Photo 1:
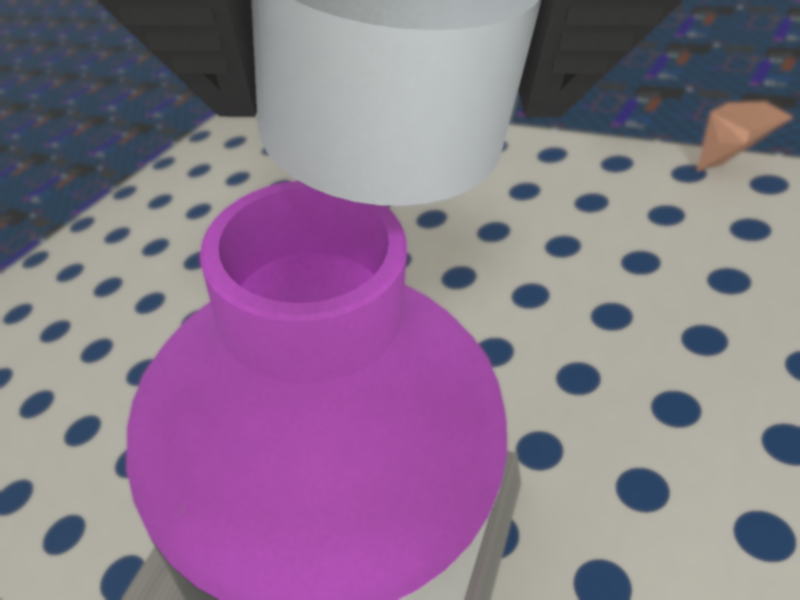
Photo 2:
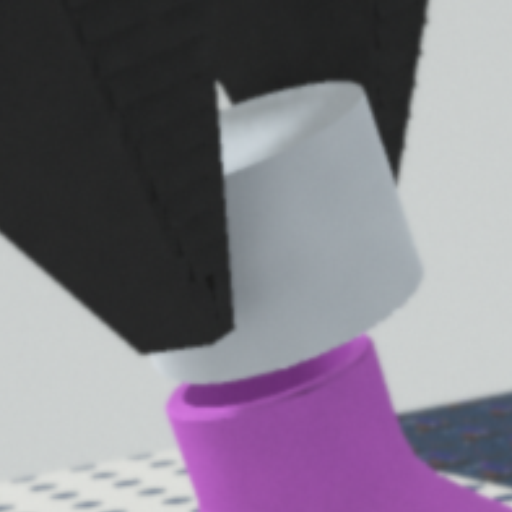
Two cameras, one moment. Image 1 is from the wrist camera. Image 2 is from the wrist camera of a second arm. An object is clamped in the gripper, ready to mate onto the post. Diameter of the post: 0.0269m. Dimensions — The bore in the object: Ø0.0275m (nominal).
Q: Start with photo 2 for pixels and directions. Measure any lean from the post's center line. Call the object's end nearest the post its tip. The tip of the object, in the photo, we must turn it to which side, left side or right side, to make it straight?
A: left
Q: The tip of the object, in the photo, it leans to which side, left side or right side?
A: right
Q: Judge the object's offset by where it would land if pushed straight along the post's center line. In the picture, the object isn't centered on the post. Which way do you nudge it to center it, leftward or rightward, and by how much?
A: Leftward, 4.3 mm
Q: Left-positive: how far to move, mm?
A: 4.3 mm
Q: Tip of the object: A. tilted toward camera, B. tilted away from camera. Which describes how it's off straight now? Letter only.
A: B
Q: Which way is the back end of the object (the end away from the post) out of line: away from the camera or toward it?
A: Toward it
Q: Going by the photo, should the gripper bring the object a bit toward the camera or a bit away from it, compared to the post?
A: A bit away from the camera, 14.9 mm.
